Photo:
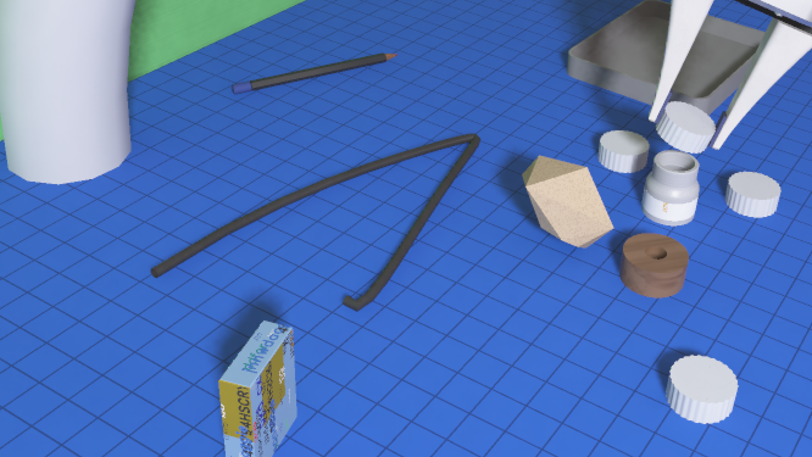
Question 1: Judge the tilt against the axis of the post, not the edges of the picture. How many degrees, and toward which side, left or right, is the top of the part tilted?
15.9 degrees, right

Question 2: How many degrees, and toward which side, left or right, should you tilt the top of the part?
15.9 degrees, left
